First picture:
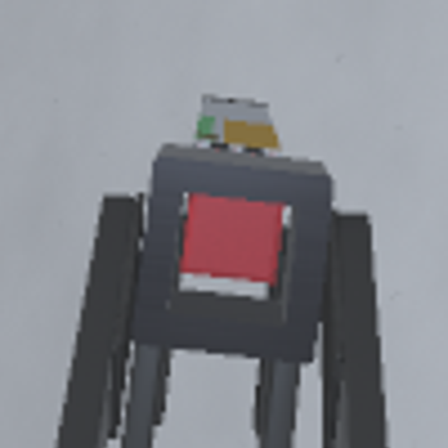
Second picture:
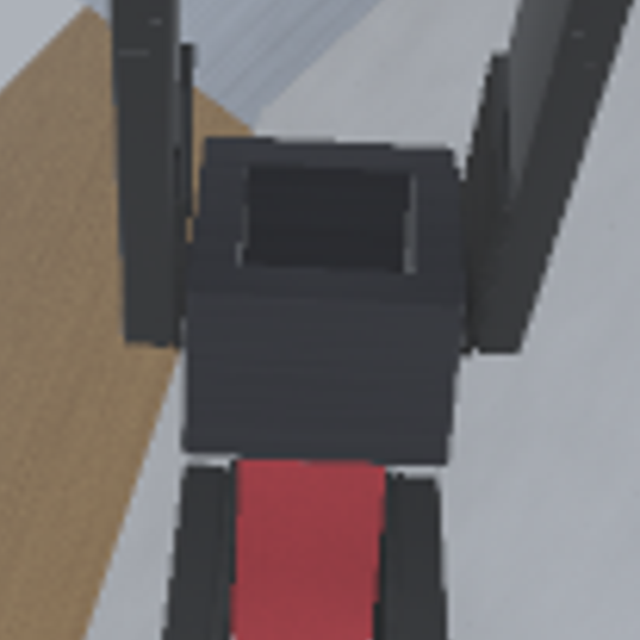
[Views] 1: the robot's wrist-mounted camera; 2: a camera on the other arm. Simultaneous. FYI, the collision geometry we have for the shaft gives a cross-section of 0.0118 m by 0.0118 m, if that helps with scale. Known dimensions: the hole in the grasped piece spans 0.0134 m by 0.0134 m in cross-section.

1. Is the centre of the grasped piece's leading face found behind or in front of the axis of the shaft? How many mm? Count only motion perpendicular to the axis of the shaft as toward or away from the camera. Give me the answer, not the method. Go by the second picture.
in front, 0.8 mm
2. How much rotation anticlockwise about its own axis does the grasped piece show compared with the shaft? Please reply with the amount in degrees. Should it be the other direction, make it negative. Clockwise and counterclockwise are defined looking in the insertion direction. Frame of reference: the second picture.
0
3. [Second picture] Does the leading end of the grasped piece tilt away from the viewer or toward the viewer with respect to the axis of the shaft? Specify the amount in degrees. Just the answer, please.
0 degrees
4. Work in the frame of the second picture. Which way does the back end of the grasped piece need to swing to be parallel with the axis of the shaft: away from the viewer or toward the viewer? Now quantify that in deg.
0 degrees
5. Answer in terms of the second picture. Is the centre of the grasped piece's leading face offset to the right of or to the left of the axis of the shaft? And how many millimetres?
right, 0.1 mm
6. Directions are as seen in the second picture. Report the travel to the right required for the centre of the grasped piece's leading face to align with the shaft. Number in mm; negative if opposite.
-0.1
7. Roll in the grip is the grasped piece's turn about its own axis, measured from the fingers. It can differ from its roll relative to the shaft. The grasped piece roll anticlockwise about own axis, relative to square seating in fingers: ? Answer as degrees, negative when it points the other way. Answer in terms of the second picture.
-2
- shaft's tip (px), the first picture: (233, 231)
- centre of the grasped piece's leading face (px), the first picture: (233, 238)
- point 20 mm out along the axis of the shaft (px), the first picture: (234, 257)
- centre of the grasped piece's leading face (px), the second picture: (318, 375)
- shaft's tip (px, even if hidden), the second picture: (317, 375)
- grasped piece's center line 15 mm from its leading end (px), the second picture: (327, 227)
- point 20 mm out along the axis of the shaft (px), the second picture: (330, 175)
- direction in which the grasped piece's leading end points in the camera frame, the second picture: [-0.06, 0.88, 0.46]
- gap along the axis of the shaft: 0.6 mm
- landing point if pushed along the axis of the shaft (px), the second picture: (317, 381)
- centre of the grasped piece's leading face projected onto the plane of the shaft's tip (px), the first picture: (233, 237)
